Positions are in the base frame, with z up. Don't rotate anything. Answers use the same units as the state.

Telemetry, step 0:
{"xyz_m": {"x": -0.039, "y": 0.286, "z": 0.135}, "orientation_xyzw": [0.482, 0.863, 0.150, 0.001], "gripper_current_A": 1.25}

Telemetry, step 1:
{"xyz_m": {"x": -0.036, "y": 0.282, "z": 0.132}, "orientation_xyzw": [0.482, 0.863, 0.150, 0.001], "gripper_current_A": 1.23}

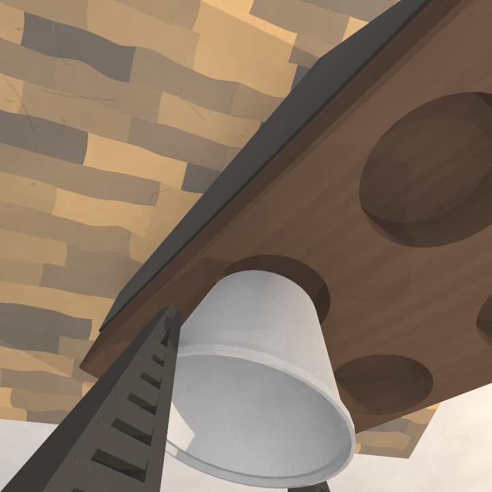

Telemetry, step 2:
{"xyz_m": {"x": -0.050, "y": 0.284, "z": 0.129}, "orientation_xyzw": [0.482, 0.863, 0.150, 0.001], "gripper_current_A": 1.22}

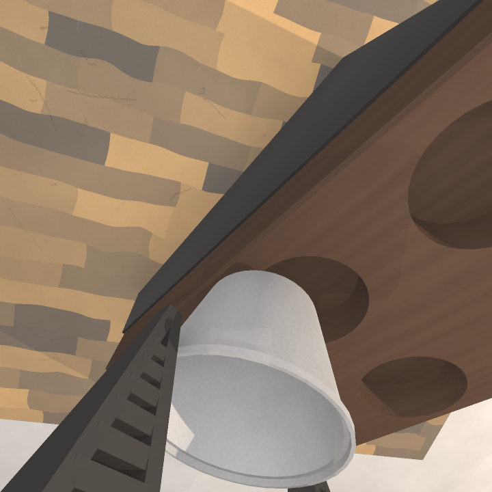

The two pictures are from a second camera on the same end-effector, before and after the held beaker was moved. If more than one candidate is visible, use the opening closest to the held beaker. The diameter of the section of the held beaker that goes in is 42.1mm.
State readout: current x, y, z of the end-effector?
{"x": -0.050, "y": 0.284, "z": 0.129}
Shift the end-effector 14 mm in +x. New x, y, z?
{"x": -0.036, "y": 0.284, "z": 0.129}
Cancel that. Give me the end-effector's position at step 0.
{"x": -0.039, "y": 0.286, "z": 0.135}
